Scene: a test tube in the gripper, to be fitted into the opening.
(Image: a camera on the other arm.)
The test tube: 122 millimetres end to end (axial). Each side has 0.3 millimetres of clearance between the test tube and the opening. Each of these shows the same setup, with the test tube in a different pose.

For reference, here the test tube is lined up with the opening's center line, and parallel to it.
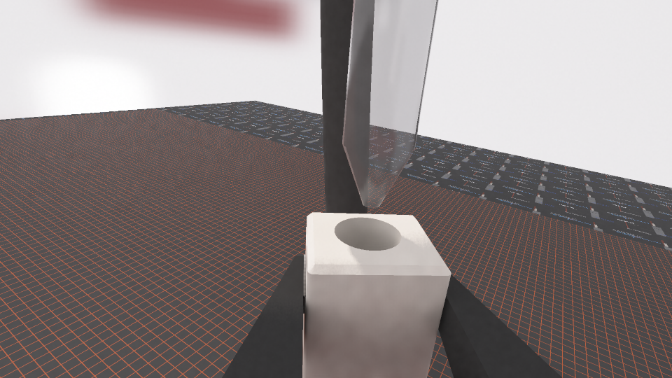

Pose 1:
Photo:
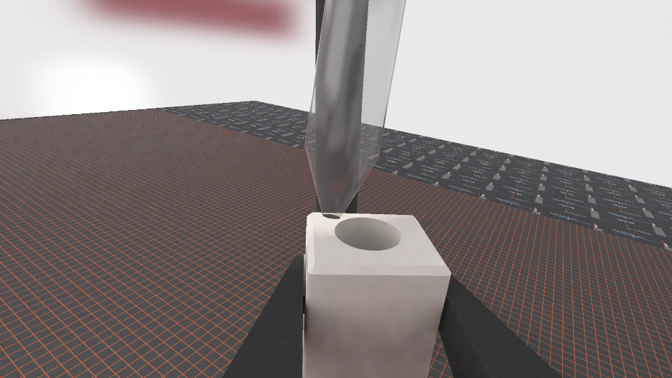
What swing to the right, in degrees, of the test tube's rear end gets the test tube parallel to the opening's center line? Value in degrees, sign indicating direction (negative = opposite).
-4
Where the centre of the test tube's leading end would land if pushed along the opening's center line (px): (329, 243)
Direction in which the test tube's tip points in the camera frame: [-0.16, 0.98, 0.15]

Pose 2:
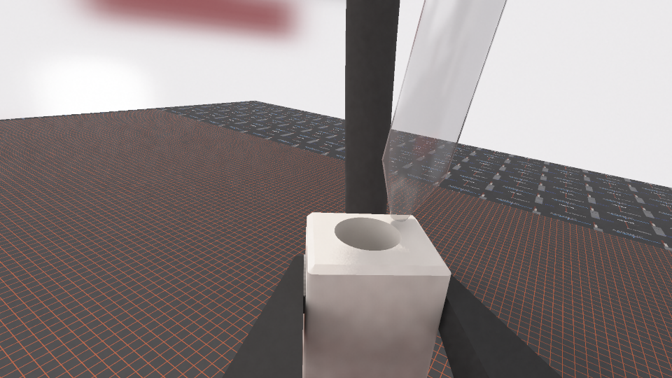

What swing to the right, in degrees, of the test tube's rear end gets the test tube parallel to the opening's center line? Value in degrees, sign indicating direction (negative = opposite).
-7
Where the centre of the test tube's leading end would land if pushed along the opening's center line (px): (397, 222)
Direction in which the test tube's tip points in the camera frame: [-0.20, 0.90, 0.38]

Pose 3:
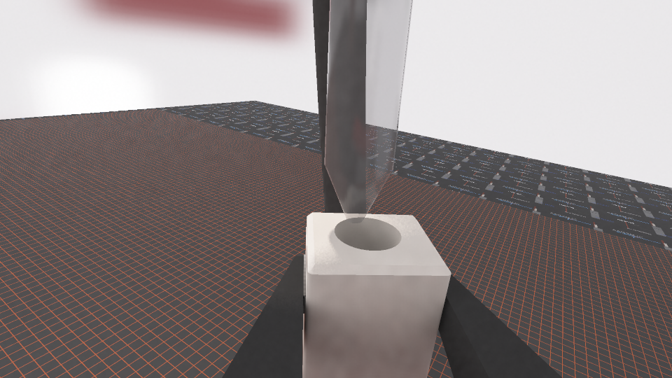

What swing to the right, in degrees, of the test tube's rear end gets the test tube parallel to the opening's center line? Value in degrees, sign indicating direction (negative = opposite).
1
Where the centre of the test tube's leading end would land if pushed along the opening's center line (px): (353, 227)
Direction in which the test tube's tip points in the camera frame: [-0.04, 0.92, 0.40]

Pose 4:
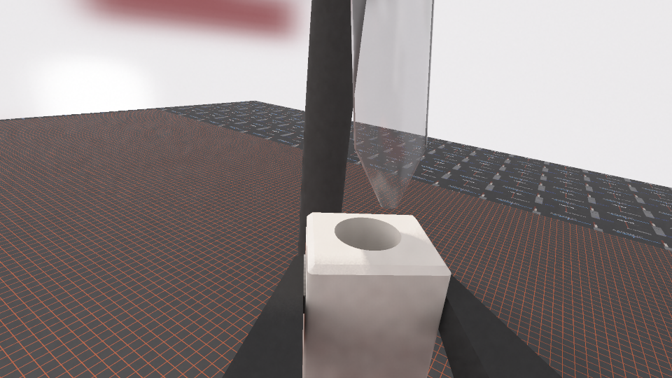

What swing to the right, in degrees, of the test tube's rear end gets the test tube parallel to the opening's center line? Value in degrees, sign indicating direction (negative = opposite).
7
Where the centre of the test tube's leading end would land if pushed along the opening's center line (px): (385, 232)
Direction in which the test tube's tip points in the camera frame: [0.04, 0.93, 0.36]

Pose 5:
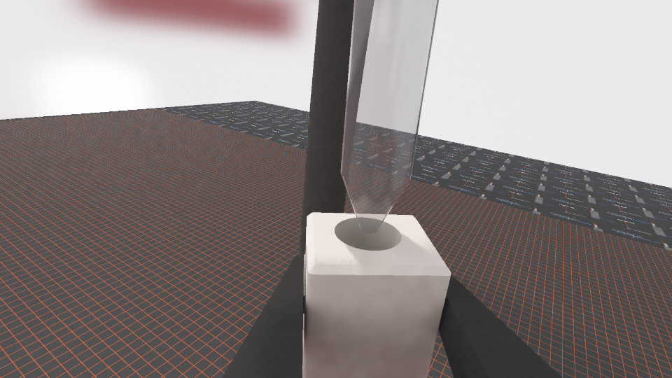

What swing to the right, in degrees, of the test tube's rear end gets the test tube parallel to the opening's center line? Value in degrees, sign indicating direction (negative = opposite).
0
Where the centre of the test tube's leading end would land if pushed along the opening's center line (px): (368, 232)
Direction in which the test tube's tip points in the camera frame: [-0.07, 0.93, 0.37]

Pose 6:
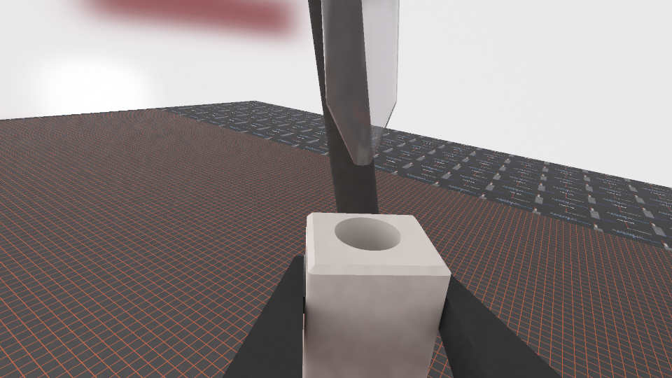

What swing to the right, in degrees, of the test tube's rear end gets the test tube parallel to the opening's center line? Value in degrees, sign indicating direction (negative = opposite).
6
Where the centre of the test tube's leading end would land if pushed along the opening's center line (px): (356, 221)
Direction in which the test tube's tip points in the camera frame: [0.04, 0.93, 0.37]

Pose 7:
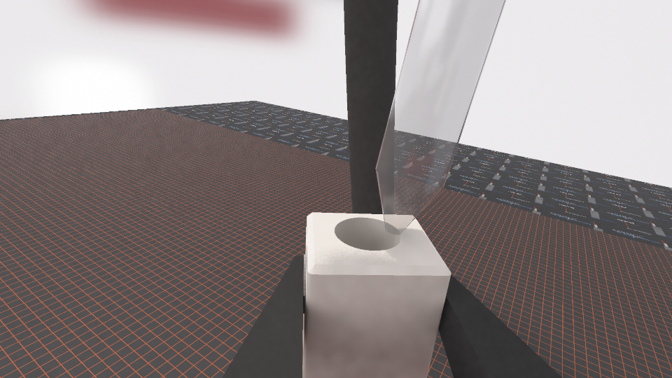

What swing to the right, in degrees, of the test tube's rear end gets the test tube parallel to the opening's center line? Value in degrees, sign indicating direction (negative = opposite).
-7
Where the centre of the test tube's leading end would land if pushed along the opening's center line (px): (392, 234)
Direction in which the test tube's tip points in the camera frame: [-0.20, 0.92, 0.34]
